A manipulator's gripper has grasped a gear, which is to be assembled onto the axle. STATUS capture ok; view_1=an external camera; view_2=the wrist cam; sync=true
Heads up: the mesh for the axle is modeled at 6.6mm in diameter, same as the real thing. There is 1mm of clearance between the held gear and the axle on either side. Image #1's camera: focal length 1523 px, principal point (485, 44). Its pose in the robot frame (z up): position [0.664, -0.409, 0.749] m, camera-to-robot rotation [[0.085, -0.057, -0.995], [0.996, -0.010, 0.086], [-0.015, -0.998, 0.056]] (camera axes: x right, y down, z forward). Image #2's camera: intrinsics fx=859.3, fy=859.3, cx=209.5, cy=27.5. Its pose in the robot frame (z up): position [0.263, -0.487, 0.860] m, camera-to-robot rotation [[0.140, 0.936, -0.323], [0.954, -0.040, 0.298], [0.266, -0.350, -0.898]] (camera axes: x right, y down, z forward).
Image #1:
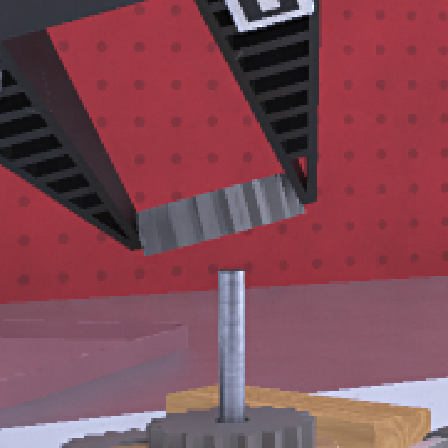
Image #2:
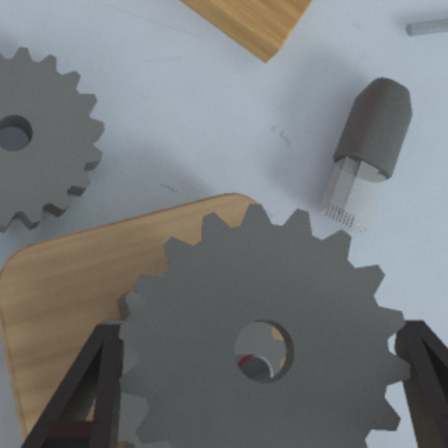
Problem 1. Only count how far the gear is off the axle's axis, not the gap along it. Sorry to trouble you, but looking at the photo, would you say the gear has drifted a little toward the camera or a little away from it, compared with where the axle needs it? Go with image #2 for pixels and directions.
toward

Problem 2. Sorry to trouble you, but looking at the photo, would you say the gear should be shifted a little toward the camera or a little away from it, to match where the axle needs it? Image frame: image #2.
away

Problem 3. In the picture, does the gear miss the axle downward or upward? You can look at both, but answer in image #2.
It misses upward in the picture.

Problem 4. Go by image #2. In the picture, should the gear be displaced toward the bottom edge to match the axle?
Yes

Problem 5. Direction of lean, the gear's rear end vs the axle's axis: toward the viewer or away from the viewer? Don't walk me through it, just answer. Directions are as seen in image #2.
toward

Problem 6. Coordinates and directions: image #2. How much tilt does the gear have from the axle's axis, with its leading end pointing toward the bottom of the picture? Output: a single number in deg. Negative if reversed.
-1
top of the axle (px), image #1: (231, 268)
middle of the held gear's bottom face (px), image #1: (225, 233)
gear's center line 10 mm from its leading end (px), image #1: (215, 195)
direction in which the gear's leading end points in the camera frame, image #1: [0.26, 0.96, -0.05]
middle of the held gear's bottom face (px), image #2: (258, 350)
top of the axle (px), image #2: (255, 375)
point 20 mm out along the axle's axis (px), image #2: (299, 376)
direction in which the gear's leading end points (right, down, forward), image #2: [-0.02, 0.35, 0.94]
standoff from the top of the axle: 8.5 mm
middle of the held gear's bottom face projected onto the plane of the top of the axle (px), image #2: (242, 351)
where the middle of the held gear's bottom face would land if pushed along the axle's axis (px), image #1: (225, 267)

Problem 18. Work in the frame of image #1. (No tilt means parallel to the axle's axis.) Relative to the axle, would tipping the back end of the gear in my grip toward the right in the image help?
Yes

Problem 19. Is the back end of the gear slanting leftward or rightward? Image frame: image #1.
It slants leftward.
